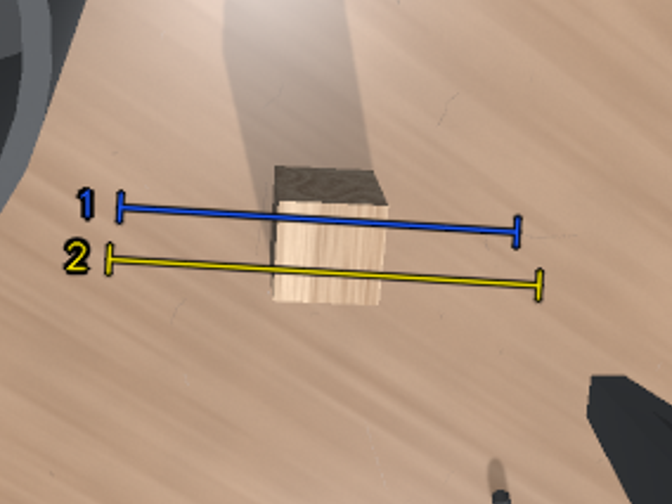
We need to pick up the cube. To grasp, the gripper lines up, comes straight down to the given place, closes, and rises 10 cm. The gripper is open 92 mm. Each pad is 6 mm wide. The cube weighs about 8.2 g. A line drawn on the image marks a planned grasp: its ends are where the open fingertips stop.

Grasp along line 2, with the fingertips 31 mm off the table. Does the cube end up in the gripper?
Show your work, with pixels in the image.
Open fingertips: [109, 259] and [539, 285]
Way in: clear.
Between the pads: nothing. They close 7 mm short of it.
Answer: No.
